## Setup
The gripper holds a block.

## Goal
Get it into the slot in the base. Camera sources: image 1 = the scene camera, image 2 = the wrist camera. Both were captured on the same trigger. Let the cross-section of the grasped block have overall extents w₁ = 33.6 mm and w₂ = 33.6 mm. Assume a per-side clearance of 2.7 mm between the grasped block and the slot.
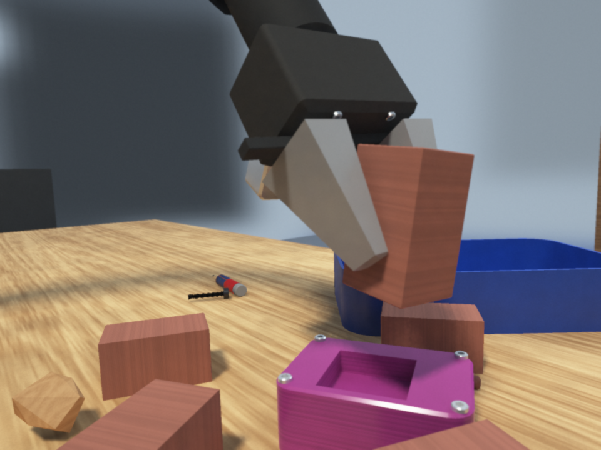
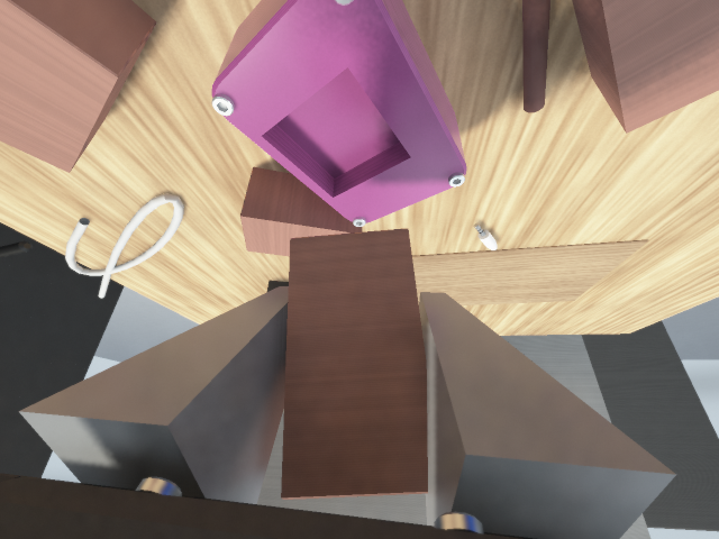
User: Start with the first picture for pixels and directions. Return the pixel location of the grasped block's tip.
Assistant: (396, 290)
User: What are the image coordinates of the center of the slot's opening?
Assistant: (369, 372)
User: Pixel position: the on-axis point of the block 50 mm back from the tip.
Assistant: (411, 177)
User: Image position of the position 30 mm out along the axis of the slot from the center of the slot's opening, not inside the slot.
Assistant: (368, 309)
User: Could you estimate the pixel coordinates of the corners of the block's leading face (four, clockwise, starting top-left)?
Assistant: (343, 283), (392, 276), (450, 297), (400, 309)
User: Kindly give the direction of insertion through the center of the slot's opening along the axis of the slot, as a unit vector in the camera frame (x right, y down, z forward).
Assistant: [0.03, 0.99, 0.12]
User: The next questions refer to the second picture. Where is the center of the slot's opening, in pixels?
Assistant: (338, 147)
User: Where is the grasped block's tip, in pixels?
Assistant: (353, 256)
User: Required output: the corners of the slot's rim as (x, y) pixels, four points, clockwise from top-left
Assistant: (261, 136), (347, 67), (411, 157), (332, 197)
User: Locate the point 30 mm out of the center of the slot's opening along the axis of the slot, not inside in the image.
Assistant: (333, 211)
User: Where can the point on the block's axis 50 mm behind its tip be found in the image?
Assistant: (363, 423)
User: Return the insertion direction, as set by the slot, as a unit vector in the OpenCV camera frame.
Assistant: [0.02, -0.88, 0.47]
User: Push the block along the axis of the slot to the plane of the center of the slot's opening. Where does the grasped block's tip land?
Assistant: (356, 170)
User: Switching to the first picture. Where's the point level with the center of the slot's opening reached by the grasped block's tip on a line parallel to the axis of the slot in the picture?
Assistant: (396, 377)
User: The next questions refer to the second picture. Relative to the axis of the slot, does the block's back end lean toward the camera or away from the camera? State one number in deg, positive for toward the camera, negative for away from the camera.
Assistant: -6
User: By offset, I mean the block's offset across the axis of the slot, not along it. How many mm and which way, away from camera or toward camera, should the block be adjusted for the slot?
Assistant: 10.4 mm toward the camera.
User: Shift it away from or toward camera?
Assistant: Toward
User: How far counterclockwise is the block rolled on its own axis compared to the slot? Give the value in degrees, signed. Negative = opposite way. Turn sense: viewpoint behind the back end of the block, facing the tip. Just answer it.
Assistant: -32
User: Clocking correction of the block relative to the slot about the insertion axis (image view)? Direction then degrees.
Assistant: CCW 32 deg
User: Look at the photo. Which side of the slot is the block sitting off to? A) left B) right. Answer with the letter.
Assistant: B
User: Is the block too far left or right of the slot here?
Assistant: right
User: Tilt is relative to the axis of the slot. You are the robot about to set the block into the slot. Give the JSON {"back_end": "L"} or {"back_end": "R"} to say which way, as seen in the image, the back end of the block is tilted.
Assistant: {"back_end": "R"}
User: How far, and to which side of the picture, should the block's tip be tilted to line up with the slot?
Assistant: 5° to the right
